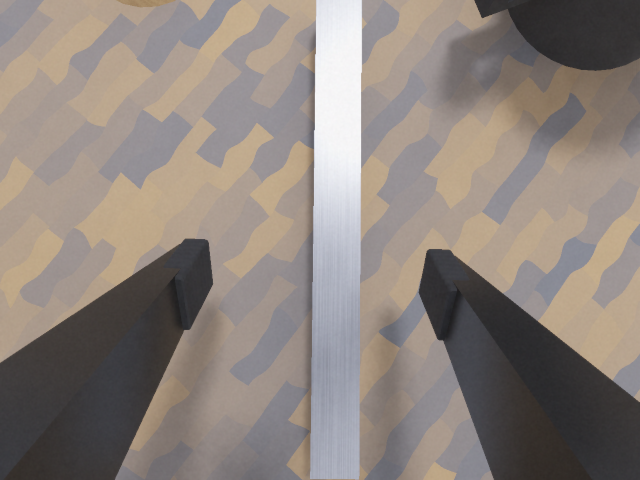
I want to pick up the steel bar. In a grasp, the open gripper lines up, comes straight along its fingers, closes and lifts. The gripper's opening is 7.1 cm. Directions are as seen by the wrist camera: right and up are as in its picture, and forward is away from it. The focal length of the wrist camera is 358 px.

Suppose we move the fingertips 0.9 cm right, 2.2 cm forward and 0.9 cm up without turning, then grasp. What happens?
The fingers miss it, and close on air.
